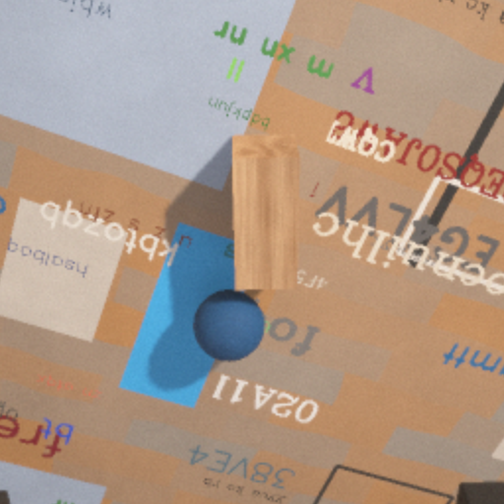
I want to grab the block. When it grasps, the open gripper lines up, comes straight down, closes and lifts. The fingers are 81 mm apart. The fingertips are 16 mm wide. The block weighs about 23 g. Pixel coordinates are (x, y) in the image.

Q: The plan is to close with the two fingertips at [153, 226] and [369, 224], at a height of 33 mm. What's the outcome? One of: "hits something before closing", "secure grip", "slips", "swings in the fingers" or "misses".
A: misses
